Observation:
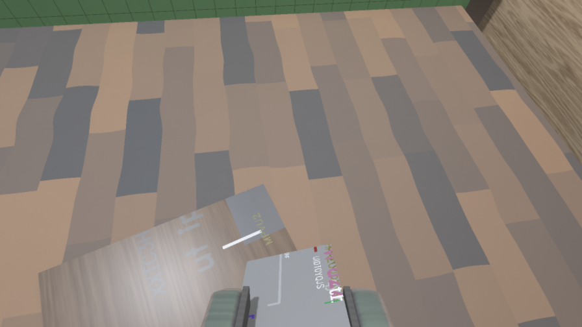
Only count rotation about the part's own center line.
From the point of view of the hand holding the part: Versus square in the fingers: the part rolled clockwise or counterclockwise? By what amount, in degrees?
counterclockwise, 13 degrees
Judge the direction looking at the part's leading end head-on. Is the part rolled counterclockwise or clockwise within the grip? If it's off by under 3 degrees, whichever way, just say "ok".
clockwise
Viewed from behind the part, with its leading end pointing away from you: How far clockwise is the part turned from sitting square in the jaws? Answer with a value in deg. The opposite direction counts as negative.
-13
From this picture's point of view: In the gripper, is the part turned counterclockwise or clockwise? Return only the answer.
counterclockwise
